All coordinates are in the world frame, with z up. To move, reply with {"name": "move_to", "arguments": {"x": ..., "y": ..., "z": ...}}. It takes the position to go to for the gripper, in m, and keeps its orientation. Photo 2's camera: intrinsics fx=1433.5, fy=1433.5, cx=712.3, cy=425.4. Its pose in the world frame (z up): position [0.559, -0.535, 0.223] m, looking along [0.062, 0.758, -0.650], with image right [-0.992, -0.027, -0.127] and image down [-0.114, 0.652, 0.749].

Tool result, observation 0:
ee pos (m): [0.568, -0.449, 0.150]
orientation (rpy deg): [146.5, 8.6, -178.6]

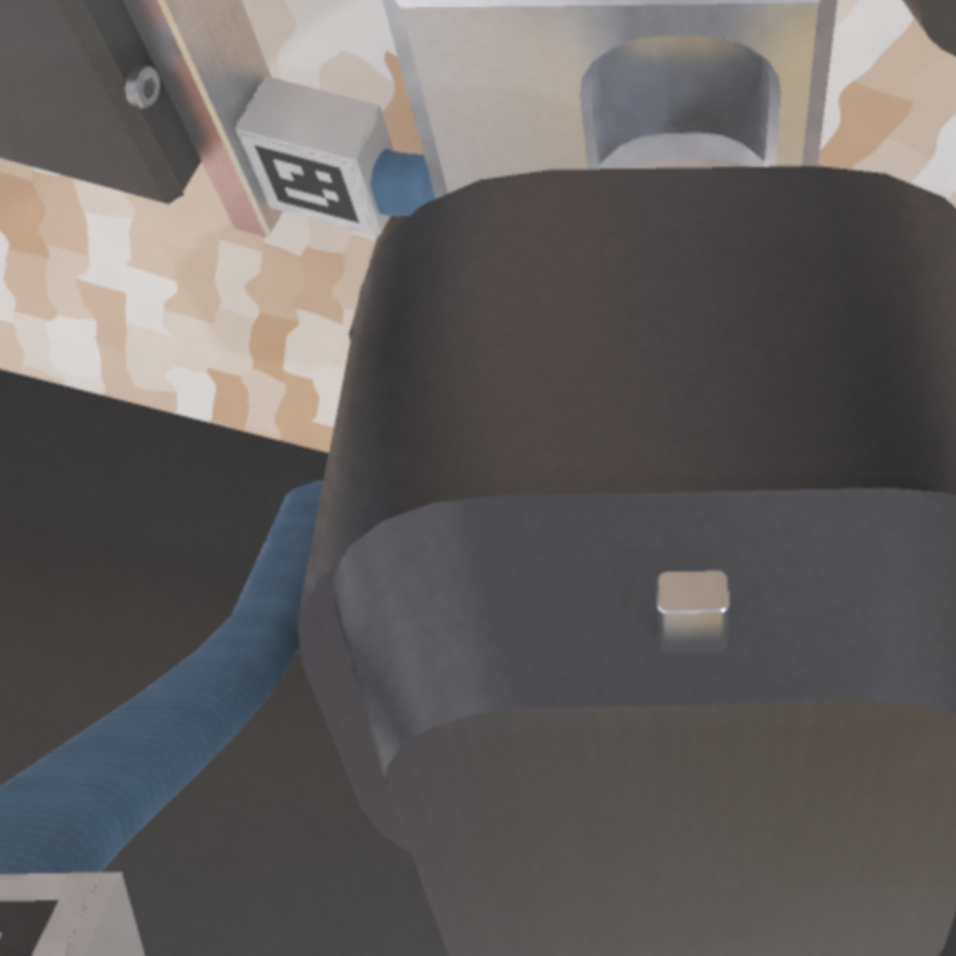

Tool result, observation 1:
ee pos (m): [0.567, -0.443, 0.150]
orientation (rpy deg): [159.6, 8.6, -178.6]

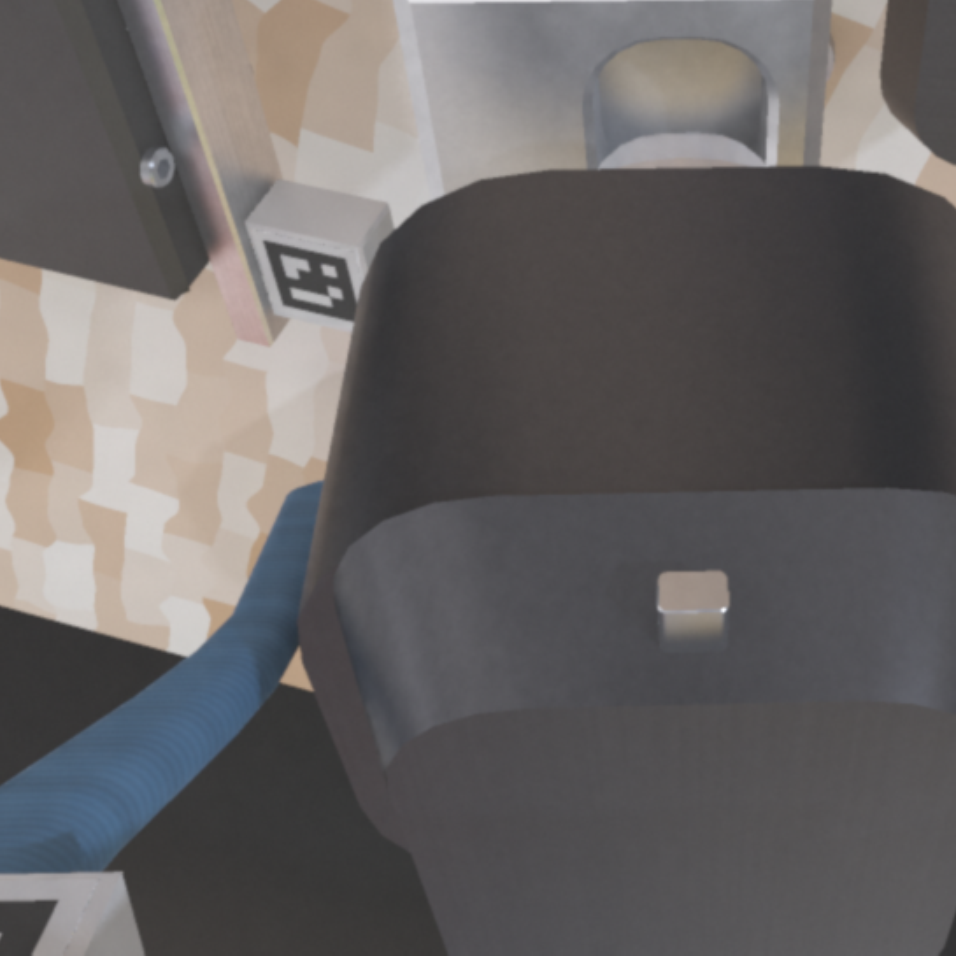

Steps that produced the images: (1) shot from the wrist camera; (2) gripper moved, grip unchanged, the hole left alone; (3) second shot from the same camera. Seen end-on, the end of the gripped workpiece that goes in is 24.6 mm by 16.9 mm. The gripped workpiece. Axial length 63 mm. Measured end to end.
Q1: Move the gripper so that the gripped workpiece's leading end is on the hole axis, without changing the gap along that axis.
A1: {"name": "move_to", "arguments": {"x": 0.567, "y": -0.443, "z": 0.150}}
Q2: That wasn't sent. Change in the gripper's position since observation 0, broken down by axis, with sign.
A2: [-0.001, 0.006, 0.000]
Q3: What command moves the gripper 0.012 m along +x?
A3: {"name": "move_to", "arguments": {"x": 0.579, "y": -0.443, "z": 0.150}}
